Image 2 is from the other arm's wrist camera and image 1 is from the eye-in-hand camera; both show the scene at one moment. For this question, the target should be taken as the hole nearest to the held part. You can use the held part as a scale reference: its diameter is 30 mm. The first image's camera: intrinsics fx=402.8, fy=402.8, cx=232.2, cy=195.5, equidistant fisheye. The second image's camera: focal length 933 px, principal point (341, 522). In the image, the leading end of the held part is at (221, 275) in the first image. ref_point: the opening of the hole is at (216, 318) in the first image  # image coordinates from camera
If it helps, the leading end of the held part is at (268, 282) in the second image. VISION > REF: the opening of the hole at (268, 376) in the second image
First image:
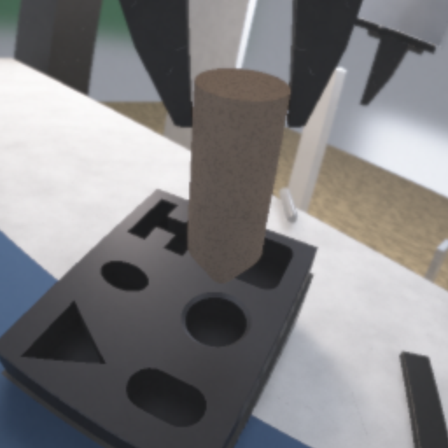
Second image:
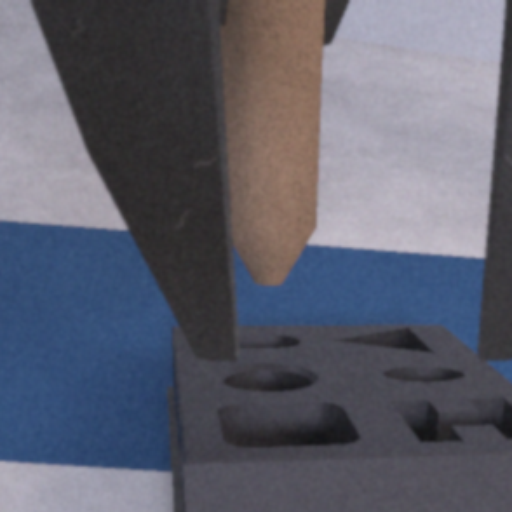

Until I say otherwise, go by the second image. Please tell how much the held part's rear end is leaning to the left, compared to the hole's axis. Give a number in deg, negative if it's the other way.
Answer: -1
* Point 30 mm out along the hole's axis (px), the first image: (221, 278)
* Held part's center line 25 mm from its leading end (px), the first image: (226, 232)
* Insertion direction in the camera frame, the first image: [-0.10, 0.80, 0.59]
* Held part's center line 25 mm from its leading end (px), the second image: (269, 202)
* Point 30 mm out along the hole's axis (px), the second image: (268, 287)
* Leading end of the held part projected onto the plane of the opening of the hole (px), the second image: (268, 376)
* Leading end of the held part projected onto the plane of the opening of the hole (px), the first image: (216, 318)
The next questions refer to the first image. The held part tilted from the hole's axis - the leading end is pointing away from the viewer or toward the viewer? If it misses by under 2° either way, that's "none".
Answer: none
